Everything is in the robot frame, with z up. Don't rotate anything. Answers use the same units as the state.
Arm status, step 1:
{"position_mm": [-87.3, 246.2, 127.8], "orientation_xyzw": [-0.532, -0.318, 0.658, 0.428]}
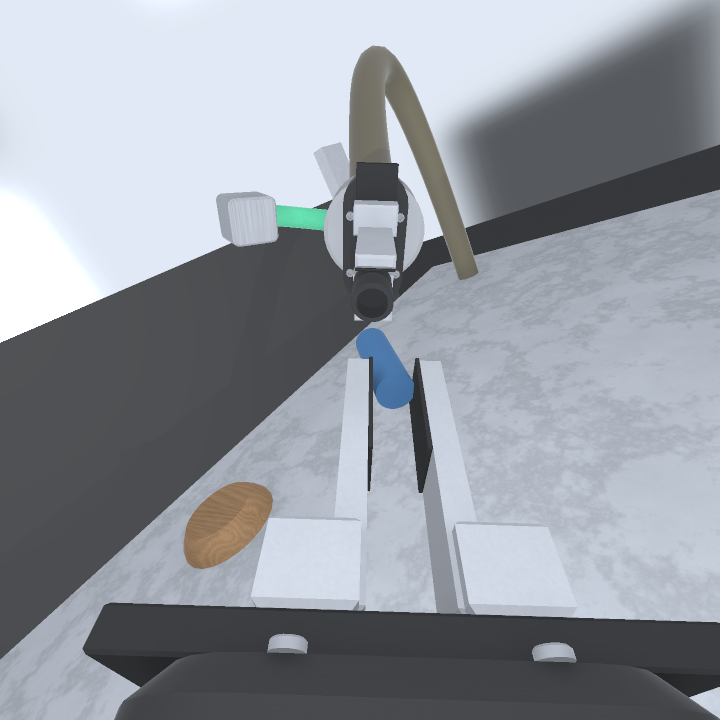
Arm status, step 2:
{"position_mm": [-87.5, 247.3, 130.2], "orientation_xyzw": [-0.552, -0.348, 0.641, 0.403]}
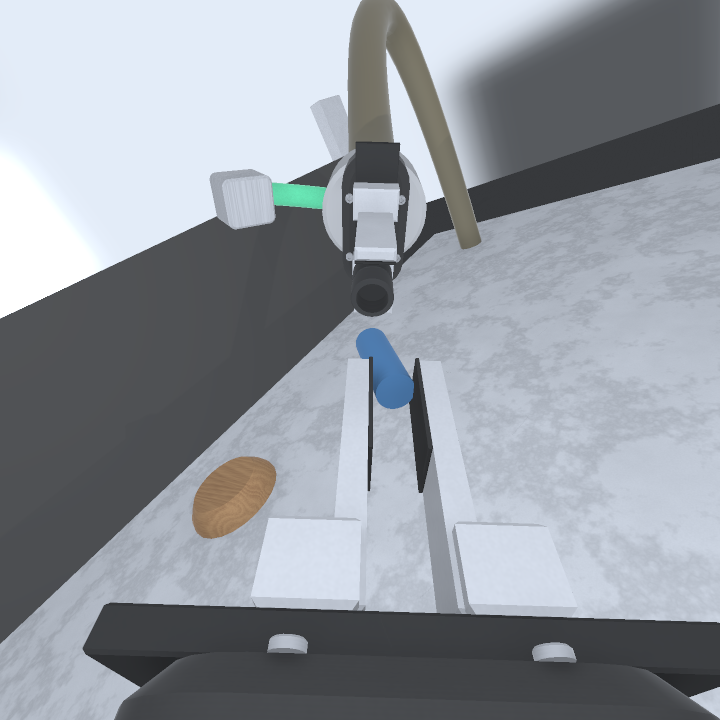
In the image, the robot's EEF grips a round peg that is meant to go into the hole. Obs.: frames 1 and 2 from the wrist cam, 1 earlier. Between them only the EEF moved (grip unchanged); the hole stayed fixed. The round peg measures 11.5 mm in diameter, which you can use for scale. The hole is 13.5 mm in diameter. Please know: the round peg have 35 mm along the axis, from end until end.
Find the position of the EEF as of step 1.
[-87.3, 246.2, 127.8]
